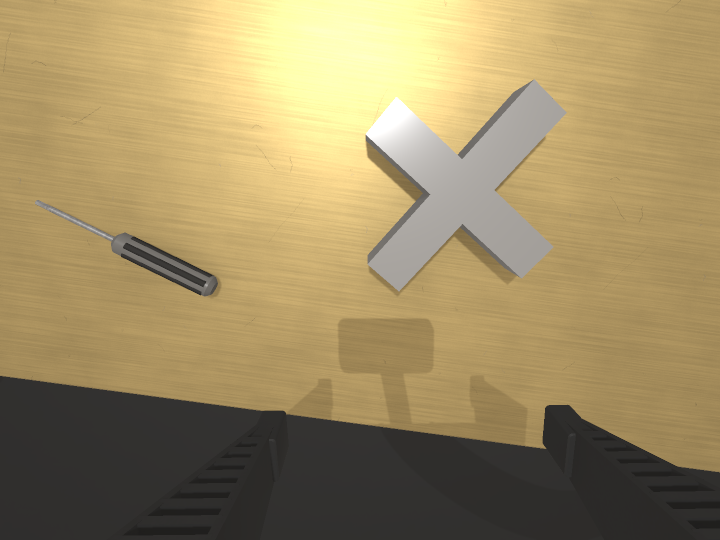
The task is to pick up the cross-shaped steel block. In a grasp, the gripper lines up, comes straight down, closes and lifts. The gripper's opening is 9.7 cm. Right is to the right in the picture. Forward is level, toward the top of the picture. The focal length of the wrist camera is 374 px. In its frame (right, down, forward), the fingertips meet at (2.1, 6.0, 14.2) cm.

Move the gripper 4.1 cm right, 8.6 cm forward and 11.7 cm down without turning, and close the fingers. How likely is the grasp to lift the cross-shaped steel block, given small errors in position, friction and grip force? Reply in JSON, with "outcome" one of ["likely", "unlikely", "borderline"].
{"outcome": "likely"}

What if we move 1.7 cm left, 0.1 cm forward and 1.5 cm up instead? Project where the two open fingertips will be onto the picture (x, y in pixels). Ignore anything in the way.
(228, 454) and (512, 449)

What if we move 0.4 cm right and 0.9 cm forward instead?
(298, 408) and (557, 403)
